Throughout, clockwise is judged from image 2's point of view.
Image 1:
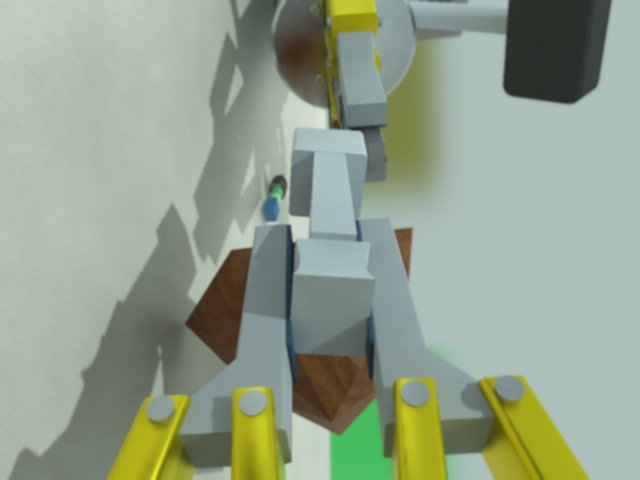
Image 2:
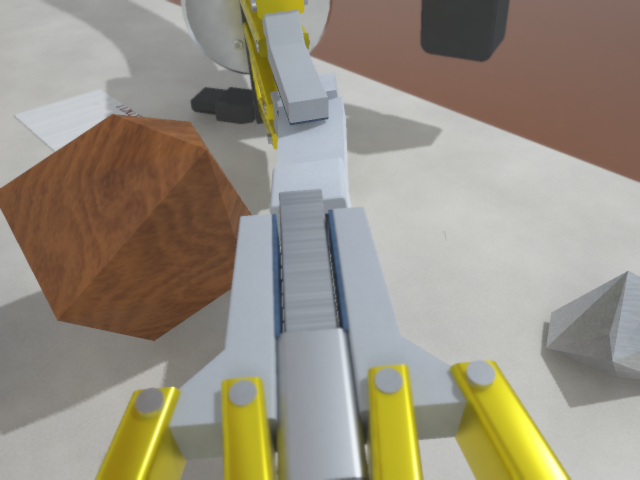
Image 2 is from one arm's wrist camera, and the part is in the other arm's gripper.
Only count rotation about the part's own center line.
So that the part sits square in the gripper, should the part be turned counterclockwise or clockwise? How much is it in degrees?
clockwise, 8°
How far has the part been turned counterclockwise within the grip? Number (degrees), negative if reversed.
8
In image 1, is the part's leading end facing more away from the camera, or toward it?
away
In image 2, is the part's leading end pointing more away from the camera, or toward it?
toward
